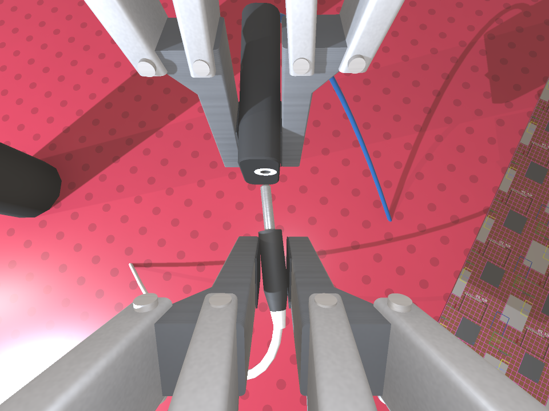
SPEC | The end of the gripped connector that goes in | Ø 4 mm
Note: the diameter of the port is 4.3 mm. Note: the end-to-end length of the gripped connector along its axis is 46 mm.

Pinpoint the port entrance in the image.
[265, 172]
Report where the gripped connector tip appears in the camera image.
[265, 185]
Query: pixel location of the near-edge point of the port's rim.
[265, 170]
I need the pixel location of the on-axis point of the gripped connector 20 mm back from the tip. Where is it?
[270, 236]
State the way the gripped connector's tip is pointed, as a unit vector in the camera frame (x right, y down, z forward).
[-0.11, -0.97, 0.20]
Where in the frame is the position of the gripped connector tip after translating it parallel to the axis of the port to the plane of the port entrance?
[265, 172]
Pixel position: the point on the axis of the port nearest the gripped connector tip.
[265, 185]
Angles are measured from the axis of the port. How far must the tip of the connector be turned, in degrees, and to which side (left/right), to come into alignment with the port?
6 degrees, right
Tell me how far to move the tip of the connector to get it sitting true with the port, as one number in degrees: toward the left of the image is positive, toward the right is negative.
-6°
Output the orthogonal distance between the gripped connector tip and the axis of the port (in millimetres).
0.0 mm
